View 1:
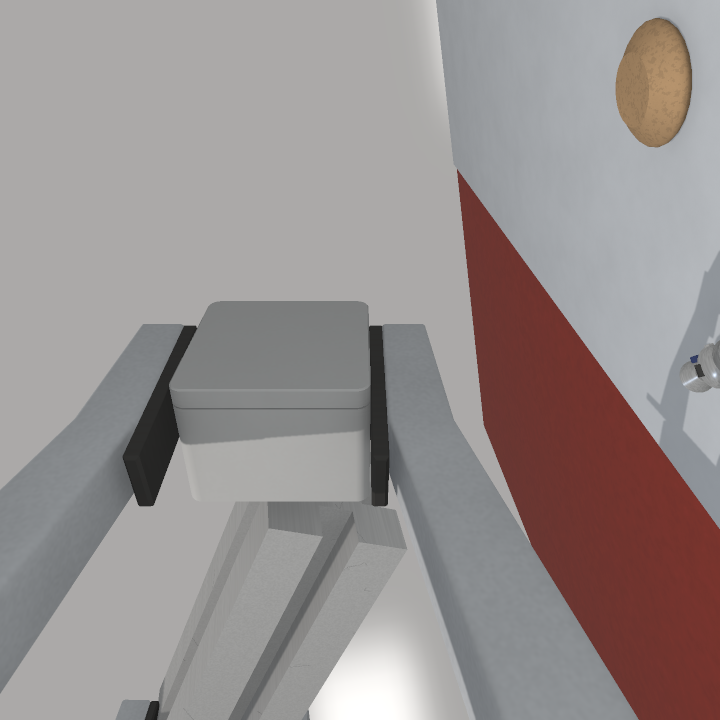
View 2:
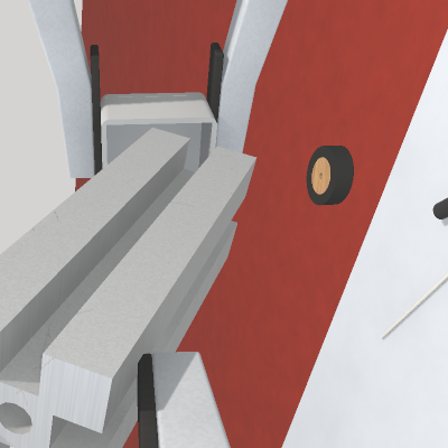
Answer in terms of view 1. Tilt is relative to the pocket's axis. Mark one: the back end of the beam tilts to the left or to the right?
left
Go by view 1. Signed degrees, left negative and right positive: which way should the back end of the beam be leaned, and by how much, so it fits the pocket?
+22.5°
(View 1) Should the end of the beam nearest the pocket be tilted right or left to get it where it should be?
left
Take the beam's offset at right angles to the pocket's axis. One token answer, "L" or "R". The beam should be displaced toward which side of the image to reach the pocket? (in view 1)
L
